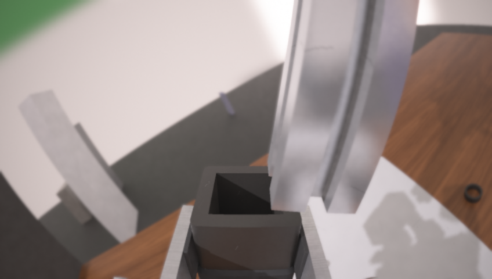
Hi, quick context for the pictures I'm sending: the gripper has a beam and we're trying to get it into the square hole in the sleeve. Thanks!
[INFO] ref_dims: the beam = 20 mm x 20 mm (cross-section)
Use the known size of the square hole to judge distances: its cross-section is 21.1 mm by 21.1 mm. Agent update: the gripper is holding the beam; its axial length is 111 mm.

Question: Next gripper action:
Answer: Tilt the beam's rear end 7° left, pivoting on its tip. Move the beam 17.2 mm left and 9.1 mm farther from the camera. Then guide it straight in.
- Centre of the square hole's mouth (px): (245, 191)
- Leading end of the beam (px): (307, 185)
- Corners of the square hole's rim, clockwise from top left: (216, 173), (275, 173), (283, 214), (208, 214)
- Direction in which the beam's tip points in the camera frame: [-0.11, 0.89, 0.44]
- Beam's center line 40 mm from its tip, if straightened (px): (325, 14)
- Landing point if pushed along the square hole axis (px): (302, 215)
